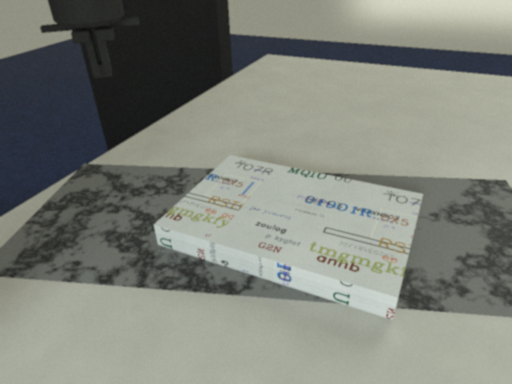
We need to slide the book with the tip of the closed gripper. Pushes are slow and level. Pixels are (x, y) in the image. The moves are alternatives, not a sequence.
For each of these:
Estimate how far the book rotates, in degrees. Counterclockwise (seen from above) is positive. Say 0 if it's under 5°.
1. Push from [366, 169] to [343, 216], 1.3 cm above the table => -21
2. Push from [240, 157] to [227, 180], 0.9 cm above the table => 15
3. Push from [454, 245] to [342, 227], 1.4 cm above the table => 0
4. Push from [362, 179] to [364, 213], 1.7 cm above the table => -23
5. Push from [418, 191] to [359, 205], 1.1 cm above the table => -13
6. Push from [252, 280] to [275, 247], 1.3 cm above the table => 0
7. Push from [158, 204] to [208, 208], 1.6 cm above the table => 0
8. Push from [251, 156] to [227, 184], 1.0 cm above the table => 18
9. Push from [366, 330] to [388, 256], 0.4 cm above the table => 26
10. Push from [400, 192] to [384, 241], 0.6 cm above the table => -27
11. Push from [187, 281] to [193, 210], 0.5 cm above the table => -27
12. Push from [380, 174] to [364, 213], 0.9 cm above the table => -16
